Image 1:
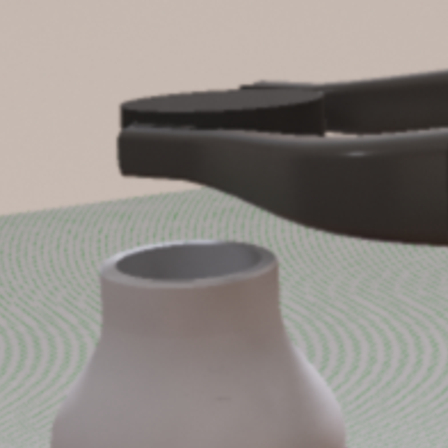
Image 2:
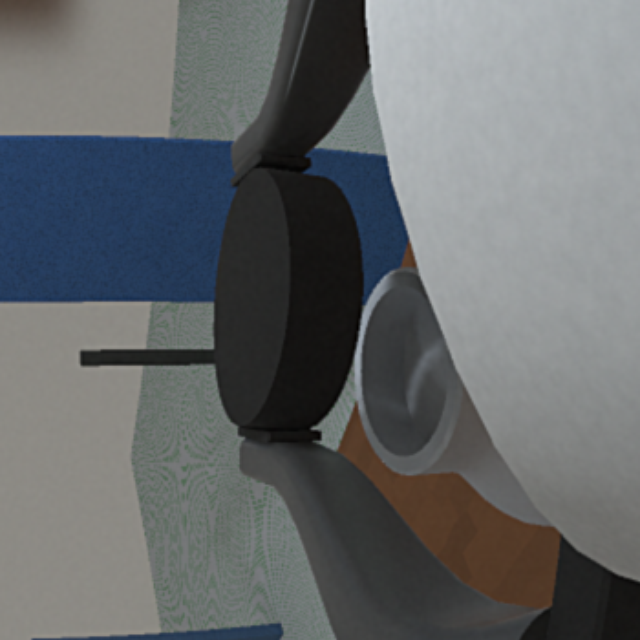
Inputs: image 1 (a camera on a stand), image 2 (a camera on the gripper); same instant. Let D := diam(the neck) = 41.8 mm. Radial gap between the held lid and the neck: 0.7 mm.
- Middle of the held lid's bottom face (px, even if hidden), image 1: (223, 155)
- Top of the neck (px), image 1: (188, 261)
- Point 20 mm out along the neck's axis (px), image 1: (183, 176)
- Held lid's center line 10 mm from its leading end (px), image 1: (222, 112)
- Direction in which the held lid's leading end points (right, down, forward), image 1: [0.05, 0.96, 0.29]
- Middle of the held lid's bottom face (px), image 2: (309, 302)
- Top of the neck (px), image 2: (400, 371)
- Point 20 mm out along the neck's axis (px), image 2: (314, 372)
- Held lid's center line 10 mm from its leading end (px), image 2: (259, 297)
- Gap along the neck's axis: 22.2 mm
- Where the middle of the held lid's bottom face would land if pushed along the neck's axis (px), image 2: (406, 305)
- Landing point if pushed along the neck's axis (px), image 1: (228, 249)

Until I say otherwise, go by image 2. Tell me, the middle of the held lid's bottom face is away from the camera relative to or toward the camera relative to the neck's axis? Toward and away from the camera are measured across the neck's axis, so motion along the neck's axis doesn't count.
Toward

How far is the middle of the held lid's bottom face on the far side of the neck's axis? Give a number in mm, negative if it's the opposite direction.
-2.4

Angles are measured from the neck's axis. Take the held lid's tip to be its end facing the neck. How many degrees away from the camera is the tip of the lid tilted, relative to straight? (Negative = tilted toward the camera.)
-3°

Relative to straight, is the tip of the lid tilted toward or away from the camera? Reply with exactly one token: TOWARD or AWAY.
TOWARD

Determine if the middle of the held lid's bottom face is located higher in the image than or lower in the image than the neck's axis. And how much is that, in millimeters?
13.0 mm higher

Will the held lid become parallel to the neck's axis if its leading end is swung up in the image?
Yes

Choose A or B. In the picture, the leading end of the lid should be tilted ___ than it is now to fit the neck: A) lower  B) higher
B

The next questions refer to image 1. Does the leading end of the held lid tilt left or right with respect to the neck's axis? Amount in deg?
0°
